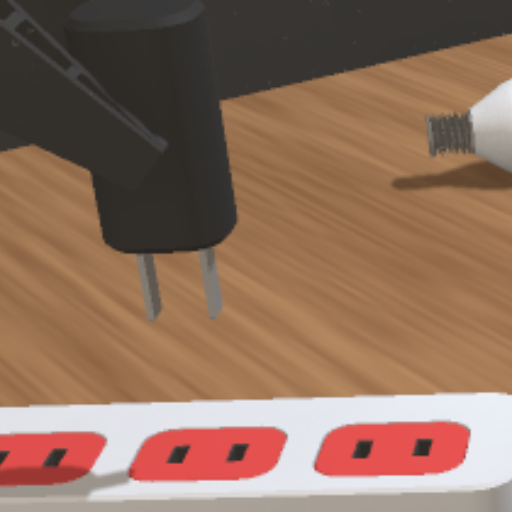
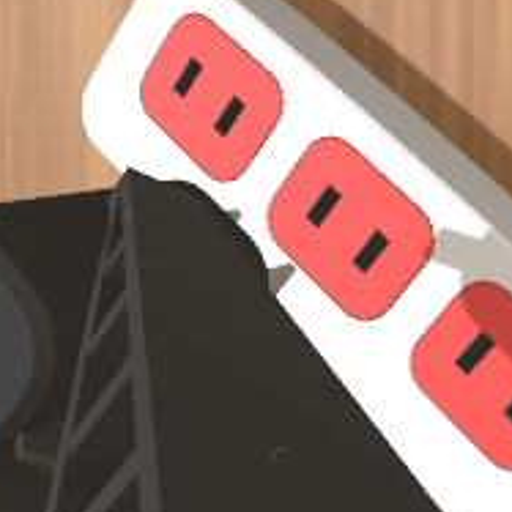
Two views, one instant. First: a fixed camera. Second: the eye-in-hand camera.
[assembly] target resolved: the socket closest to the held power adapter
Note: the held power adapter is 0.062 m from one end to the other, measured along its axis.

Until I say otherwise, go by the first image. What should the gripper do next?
It's lined up and straight, so slide it straight in.
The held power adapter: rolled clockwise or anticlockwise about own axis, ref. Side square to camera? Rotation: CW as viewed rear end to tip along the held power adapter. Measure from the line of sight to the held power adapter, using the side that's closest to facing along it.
Clockwise
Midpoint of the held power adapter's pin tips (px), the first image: (185, 315)
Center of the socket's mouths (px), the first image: (208, 453)
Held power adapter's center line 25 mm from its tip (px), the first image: (165, 197)
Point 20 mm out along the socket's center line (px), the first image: (193, 366)
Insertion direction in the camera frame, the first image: [0.06, 0.87, 0.50]
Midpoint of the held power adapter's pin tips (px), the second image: (256, 252)
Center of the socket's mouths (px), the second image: (346, 228)
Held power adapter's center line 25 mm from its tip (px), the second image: (162, 277)
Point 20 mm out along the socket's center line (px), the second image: (293, 243)
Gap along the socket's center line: 31 mm
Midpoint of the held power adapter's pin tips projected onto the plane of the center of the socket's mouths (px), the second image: (346, 228)
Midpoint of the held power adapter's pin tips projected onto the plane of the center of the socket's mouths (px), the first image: (209, 453)
